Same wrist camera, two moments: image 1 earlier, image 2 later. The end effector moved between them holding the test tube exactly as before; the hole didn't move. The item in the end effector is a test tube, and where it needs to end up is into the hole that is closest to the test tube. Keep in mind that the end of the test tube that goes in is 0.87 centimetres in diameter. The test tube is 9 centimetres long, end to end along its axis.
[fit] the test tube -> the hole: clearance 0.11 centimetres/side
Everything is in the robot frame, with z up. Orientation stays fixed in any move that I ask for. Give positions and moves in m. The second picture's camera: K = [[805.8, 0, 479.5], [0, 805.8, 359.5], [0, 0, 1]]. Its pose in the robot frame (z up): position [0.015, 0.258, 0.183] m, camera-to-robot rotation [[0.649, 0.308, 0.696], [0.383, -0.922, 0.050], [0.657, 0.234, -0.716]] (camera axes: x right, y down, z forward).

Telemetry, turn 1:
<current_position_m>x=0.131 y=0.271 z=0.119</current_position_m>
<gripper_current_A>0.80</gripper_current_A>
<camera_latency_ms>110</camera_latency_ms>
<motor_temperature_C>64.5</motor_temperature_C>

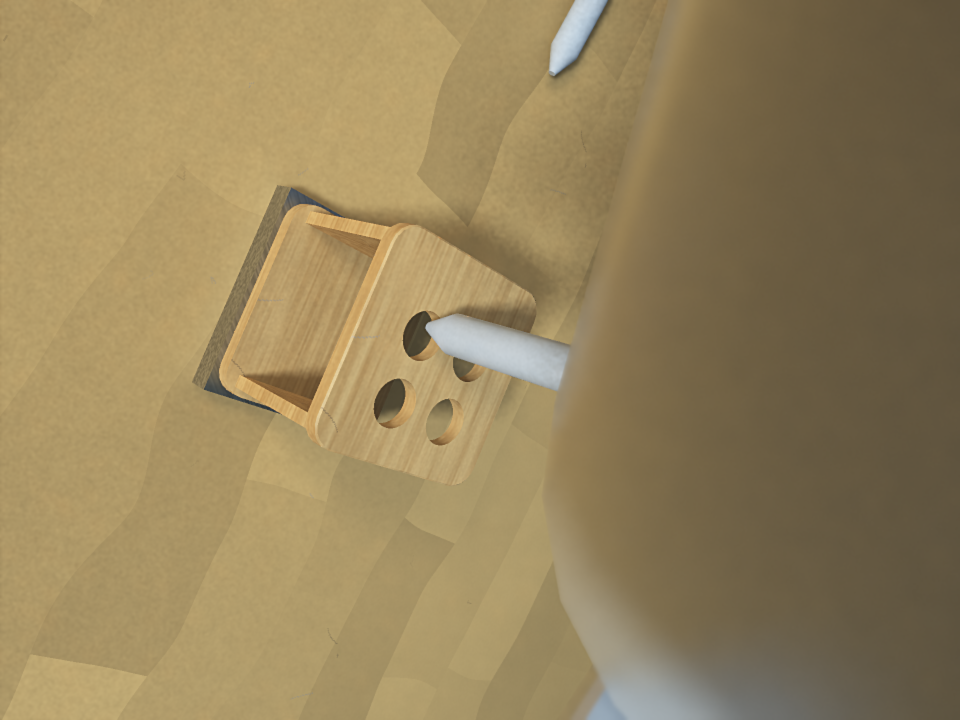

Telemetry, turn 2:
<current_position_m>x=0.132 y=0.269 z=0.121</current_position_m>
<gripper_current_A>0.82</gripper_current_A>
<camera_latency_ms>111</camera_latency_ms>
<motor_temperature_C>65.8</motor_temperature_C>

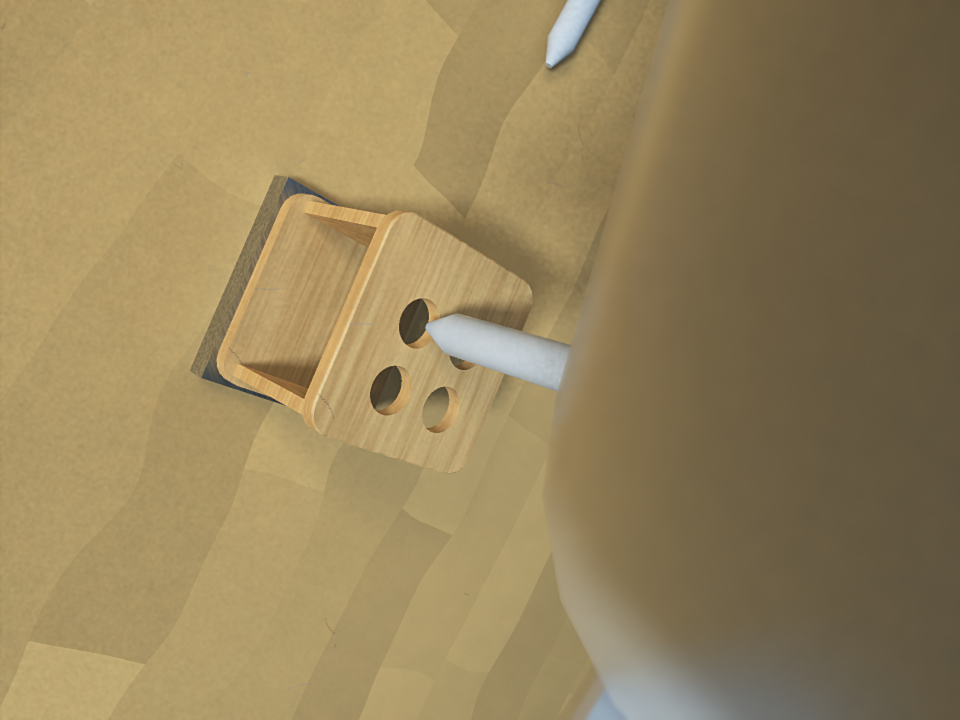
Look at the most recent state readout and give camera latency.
111 ms

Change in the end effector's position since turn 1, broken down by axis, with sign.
x=0.001 y=-0.002 z=0.002
